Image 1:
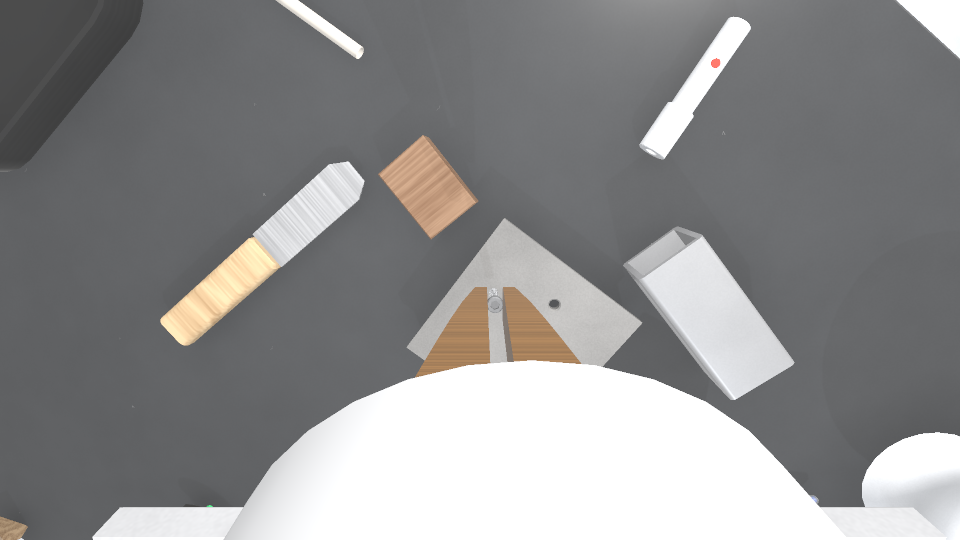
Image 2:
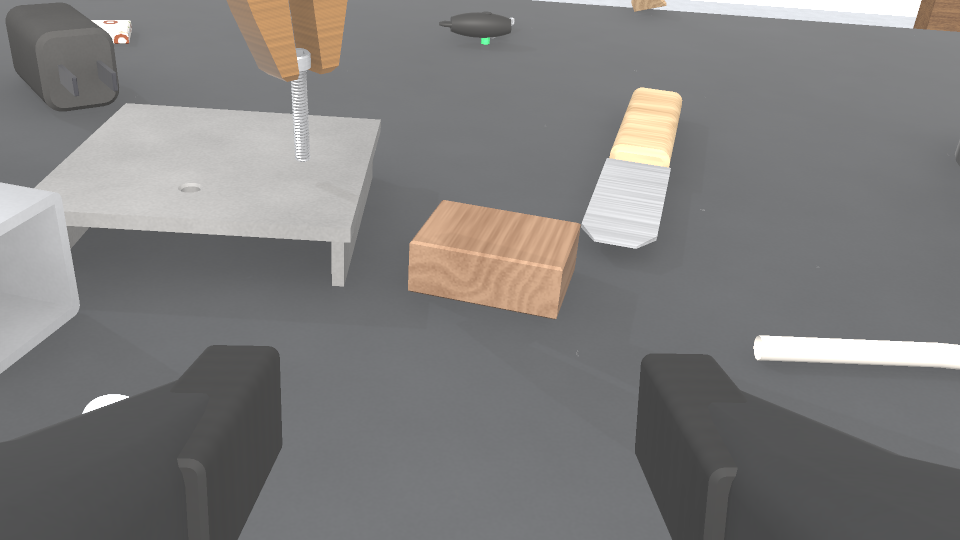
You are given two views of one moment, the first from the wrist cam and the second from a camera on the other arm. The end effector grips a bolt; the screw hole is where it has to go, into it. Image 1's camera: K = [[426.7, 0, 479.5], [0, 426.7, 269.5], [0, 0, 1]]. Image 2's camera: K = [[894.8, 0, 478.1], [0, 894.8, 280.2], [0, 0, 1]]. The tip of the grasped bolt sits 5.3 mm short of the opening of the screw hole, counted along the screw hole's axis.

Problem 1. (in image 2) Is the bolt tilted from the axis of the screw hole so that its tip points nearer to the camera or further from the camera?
further
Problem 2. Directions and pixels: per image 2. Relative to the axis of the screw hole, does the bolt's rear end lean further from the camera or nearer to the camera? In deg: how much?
nearer, 7.5°
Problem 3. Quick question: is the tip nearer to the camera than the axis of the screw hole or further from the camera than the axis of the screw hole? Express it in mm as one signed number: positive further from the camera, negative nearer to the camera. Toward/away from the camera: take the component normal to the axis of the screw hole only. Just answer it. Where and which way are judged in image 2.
4.2
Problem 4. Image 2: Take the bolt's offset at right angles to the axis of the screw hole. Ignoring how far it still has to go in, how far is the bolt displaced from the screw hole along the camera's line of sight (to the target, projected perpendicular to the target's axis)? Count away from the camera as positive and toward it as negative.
+4.2 mm
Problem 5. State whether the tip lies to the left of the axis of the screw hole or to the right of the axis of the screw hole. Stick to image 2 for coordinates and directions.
right
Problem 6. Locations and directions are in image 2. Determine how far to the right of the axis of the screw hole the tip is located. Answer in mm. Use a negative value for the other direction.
28.0
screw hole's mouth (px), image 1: (554, 305)
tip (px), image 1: (493, 292)
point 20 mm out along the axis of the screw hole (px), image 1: (558, 320)
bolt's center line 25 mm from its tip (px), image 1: (494, 303)
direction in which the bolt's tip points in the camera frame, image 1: [0.01, -0.12, 0.99]
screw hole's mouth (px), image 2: (190, 187)
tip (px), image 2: (302, 158)
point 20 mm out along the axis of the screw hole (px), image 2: (183, 110)
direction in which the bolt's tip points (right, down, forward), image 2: [-0.07, 0.80, 0.60]
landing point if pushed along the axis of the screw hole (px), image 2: (303, 177)
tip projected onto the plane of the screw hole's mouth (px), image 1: (493, 289)
